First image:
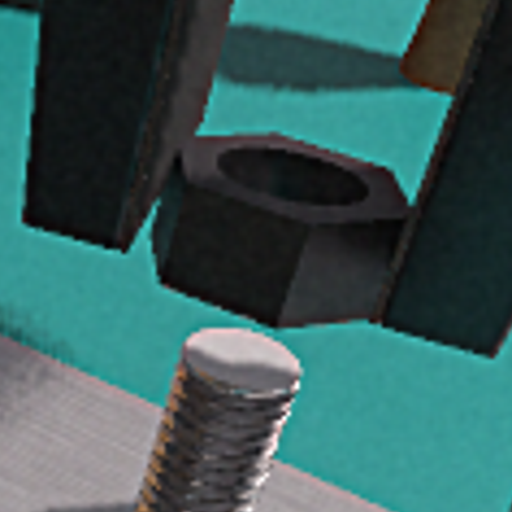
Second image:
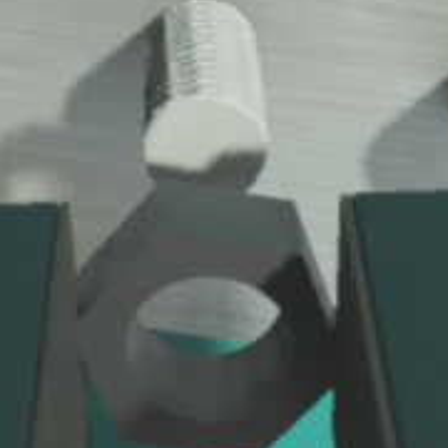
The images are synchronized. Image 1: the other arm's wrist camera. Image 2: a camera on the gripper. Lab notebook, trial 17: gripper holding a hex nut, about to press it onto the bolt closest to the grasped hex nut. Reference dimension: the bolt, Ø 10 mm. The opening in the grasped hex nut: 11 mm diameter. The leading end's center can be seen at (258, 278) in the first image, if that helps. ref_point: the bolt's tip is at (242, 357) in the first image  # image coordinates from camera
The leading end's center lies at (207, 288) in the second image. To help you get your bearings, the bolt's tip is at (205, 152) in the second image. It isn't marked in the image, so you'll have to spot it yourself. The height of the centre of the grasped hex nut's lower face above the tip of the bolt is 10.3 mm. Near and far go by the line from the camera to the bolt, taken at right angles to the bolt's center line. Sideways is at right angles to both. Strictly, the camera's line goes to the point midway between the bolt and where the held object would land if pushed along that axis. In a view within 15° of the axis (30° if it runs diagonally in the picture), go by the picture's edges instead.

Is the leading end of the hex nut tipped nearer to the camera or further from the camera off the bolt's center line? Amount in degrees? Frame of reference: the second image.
further, 6°

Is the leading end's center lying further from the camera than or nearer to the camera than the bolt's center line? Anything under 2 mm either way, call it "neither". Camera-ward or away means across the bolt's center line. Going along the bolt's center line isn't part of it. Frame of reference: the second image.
further

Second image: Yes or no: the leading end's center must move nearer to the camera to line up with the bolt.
yes
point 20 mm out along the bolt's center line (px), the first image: (312, 138)
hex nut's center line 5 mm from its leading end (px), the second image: (208, 324)
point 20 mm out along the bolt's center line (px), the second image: (211, 305)
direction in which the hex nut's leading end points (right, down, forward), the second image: [0.06, -0.37, 0.93]
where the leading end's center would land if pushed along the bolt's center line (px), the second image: (204, 212)
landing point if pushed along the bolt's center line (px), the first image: (223, 387)

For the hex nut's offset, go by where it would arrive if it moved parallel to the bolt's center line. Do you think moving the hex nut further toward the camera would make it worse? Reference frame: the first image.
Yes

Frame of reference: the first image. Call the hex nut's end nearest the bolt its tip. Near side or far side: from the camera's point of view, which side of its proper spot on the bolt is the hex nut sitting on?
Near side
